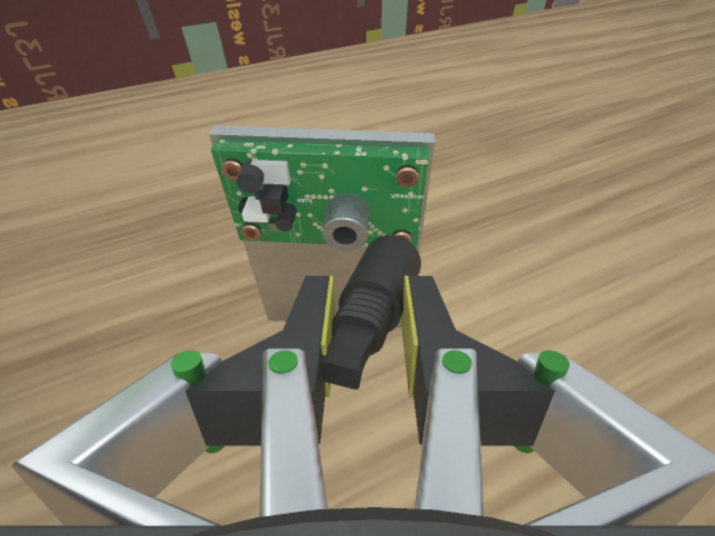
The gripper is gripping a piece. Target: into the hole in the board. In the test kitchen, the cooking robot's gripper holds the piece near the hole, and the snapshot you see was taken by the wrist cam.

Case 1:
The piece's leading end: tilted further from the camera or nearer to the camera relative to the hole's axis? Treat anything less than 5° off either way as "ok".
further
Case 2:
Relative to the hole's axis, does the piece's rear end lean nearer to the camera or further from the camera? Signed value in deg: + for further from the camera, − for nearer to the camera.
-18
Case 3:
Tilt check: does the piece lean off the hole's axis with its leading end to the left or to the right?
right
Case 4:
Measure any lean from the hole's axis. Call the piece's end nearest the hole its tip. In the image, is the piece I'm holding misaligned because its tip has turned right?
Yes
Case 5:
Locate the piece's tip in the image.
[400, 245]
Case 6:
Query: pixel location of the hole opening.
[344, 235]
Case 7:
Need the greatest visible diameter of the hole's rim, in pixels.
25
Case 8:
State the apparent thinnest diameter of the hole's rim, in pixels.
18
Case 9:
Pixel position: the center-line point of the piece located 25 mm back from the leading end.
[378, 290]
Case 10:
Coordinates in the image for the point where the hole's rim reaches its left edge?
[332, 234]
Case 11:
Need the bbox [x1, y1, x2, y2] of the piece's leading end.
[389, 235, 411, 255]
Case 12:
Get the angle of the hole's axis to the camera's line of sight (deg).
44
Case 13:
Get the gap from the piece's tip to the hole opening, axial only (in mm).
2.5
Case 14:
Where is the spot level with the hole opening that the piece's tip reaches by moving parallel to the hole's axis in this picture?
[400, 239]
